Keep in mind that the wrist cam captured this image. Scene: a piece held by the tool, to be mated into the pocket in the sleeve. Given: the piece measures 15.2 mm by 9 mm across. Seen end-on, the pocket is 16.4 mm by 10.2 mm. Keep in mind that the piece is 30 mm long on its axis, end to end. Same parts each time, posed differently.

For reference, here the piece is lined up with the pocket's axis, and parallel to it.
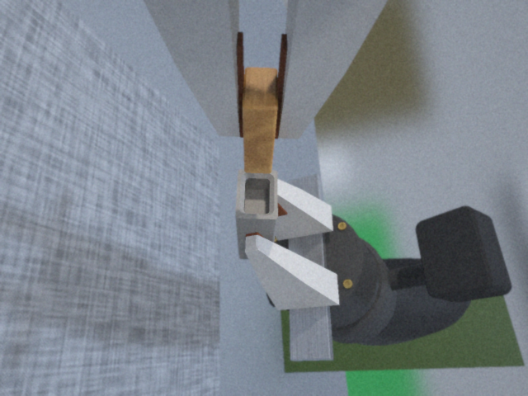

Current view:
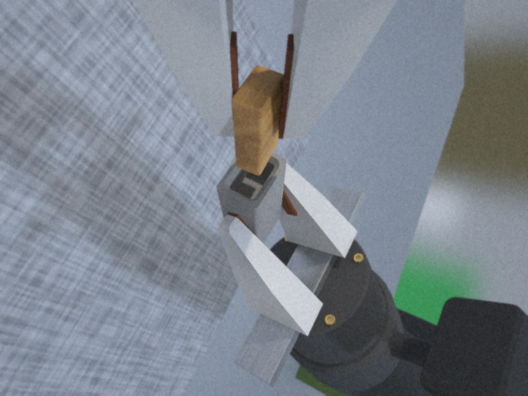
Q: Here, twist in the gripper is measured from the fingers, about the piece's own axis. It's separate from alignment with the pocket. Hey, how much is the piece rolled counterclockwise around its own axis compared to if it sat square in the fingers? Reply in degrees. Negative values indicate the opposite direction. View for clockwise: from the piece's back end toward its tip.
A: -24.0
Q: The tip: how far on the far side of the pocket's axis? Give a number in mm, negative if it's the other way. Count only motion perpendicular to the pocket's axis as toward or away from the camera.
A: 2.9
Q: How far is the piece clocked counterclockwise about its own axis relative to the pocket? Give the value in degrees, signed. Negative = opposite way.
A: 4.4
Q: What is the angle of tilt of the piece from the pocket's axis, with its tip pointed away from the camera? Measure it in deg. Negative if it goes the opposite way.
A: -1.9
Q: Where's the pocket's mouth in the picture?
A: (252, 173)
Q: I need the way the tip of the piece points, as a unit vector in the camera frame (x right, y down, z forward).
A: [-0.03, 0.49, 0.87]

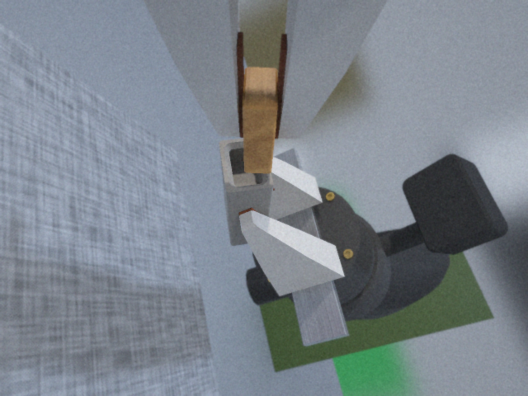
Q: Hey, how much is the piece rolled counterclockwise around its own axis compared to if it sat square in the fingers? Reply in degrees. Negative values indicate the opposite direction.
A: 0.0
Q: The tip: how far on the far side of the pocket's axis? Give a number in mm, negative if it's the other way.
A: -1.3
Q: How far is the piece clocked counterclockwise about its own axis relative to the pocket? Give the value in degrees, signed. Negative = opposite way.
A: -11.2
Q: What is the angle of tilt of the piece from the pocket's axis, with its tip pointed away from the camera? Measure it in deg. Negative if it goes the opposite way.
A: 1.0
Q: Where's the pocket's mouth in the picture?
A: (245, 163)
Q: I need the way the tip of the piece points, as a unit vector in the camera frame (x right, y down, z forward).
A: [-0.03, 0.49, 0.87]

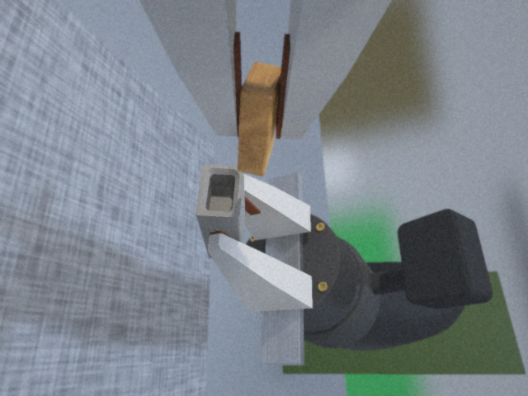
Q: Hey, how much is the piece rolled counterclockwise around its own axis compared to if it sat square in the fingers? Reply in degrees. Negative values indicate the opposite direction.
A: -11.9
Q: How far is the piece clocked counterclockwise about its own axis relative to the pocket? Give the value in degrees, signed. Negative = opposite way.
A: -10.7
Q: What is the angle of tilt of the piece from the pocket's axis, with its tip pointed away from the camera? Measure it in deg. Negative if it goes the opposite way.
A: -9.0
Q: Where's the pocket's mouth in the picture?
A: (220, 190)
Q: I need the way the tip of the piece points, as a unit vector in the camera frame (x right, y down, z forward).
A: [-0.09, 0.62, 0.78]

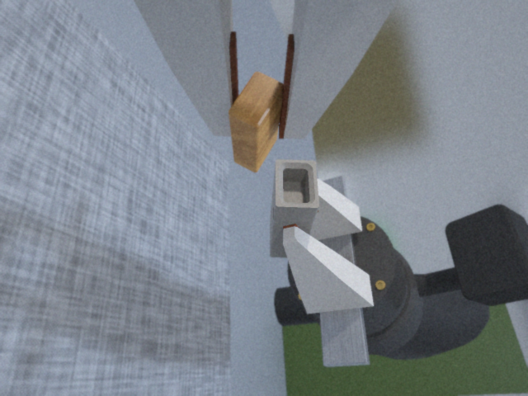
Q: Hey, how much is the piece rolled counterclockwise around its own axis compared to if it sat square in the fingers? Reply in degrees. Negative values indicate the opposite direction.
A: -27.4
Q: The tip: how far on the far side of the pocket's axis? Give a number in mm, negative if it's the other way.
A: -2.6
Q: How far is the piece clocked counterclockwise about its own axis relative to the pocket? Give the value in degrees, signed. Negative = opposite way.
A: -27.3
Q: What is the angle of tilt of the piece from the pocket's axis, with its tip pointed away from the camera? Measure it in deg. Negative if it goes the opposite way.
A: 14.3
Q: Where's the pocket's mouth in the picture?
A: (296, 182)
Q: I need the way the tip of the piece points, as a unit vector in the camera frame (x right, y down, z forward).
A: [-0.03, 0.32, 0.95]
